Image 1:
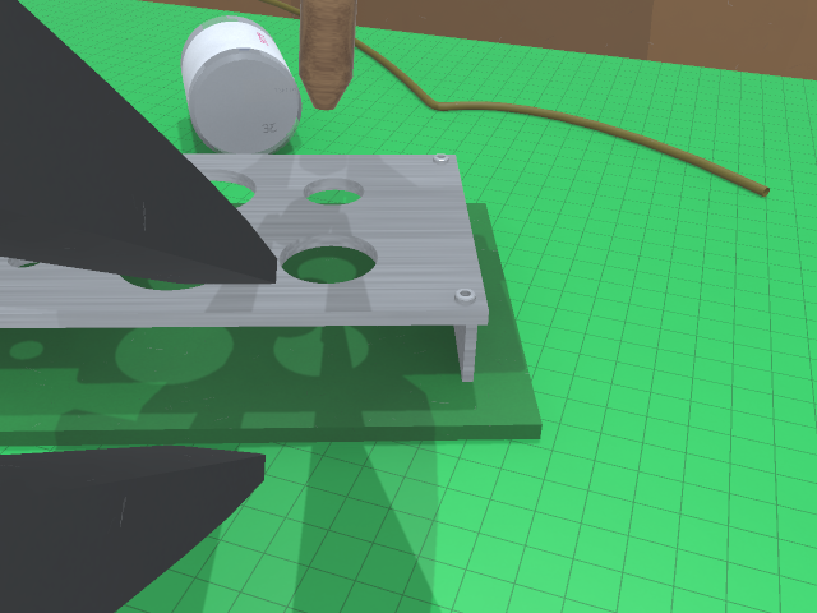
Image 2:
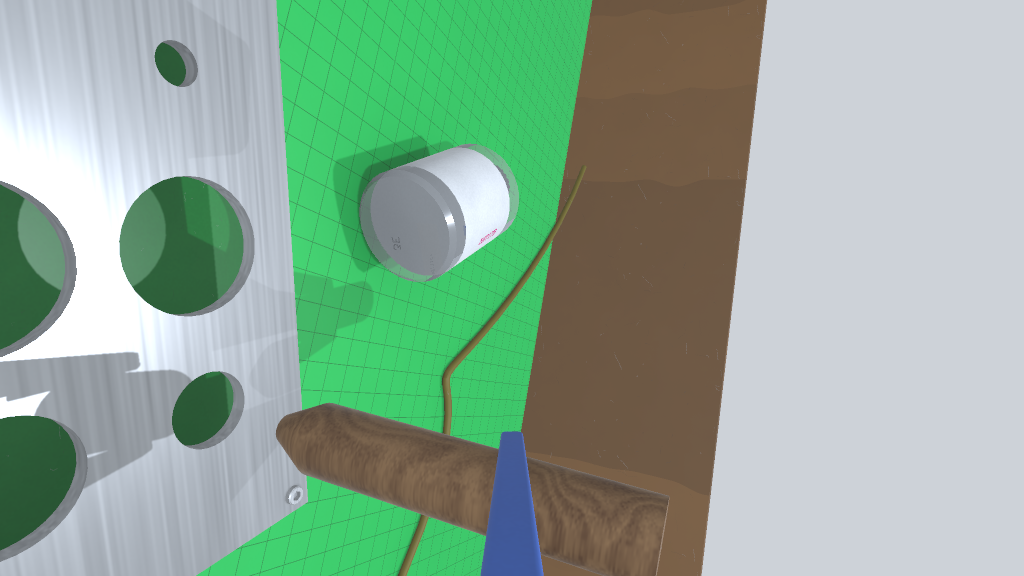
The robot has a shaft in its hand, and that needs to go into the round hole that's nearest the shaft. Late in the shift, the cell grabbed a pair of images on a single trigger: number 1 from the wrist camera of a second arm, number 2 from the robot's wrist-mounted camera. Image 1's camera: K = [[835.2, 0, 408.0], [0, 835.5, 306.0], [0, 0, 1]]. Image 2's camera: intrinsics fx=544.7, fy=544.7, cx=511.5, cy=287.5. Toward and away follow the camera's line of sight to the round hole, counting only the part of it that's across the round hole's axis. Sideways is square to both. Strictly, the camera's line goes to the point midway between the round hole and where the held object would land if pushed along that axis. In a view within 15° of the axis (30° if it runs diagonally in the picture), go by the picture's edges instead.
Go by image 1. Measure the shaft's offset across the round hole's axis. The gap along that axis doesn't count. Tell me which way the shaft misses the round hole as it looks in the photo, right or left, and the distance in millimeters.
Left, 1.9 millimeters
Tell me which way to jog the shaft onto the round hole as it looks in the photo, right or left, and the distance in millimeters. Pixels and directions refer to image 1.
Right, 1.9 millimeters
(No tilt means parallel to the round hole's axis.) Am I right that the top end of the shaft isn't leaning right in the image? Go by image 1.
No
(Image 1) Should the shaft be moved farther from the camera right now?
Yes
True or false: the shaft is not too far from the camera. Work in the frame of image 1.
True
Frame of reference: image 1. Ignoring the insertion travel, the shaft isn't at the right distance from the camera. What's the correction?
Move it farther from the camera.
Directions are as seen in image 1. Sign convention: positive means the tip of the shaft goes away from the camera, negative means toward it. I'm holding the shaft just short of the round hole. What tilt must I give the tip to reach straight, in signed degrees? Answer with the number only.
4.5
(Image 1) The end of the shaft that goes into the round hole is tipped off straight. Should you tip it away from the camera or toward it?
away
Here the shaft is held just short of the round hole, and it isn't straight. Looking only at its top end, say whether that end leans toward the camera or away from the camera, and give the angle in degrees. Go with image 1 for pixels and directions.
Away from the camera, 4.5°
